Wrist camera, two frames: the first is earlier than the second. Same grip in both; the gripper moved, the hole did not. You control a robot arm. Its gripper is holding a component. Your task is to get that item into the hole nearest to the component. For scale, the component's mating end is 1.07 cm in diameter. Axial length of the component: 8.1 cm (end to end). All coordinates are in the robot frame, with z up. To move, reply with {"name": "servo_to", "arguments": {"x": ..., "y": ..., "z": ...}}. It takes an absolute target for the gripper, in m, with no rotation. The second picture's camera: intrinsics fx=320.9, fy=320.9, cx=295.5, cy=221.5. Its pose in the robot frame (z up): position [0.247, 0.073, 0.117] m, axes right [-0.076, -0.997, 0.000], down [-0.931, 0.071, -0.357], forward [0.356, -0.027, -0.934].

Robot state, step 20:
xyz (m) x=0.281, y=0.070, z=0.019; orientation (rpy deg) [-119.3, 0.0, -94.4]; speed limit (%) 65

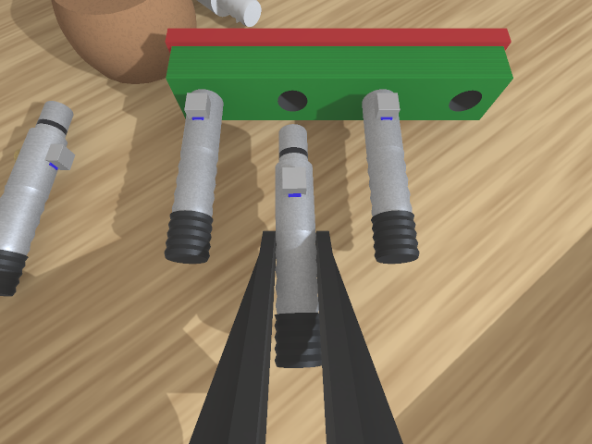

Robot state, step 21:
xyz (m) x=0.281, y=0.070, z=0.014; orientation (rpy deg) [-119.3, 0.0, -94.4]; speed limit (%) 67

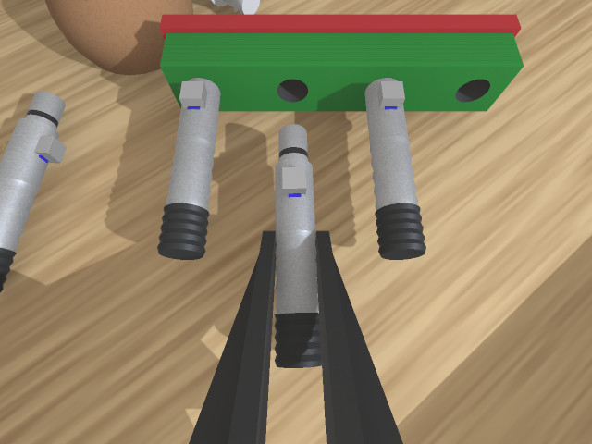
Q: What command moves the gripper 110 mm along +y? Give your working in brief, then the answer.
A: Now at x=0.281, y=0.070, z=0.014
Move by x=0.000, y=0.110, z=0.000
x: 0.281 + 0.000 = 0.281
y: 0.070 + 0.110 = 0.180
z: 0.014 + 0.000 = 0.014
So: {"name": "servo_to", "arguments": {"x": 0.281, "y": 0.180, "z": 0.014}}
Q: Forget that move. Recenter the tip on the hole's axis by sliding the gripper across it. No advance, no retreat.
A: {"name": "servo_to", "arguments": {"x": 0.281, "y": 0.070, "z": 0.016}}
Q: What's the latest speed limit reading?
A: 67%
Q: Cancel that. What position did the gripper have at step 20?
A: x=0.281, y=0.070, z=0.019
